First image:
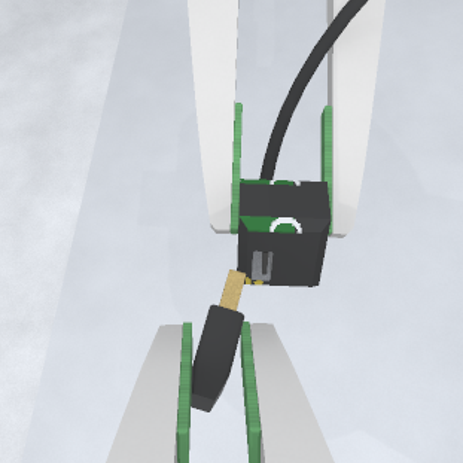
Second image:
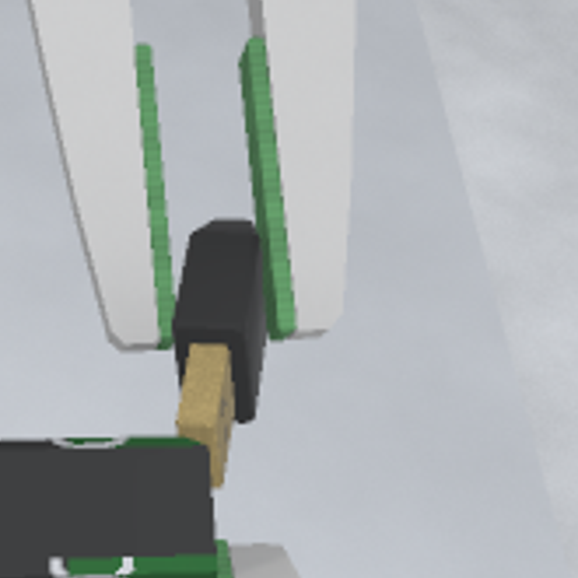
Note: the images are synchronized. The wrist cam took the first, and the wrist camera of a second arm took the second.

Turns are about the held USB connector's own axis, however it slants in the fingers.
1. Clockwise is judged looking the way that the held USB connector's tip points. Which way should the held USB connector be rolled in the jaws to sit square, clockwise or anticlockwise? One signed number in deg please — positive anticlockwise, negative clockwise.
7
